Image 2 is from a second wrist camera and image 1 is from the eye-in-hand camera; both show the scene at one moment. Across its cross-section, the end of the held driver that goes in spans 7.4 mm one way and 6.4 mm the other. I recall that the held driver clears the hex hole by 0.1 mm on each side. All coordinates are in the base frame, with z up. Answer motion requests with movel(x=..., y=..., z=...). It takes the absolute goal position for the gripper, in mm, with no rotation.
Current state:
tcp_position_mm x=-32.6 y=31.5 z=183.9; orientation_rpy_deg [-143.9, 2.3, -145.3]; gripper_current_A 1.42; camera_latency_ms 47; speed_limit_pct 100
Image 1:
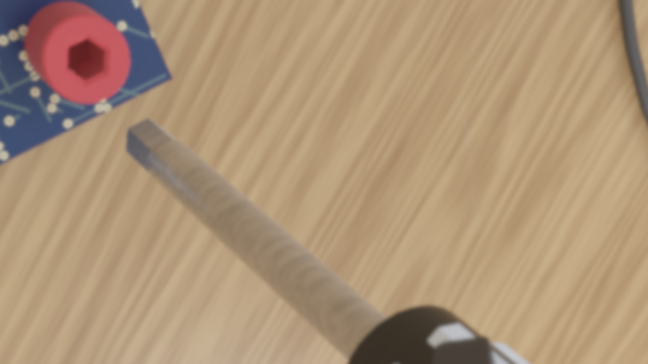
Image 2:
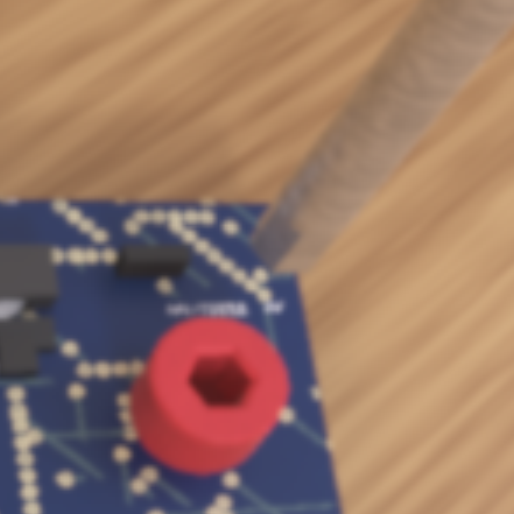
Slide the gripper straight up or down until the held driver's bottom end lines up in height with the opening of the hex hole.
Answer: movel(x=-32.6, y=31.5, z=148.3)

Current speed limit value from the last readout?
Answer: 100%
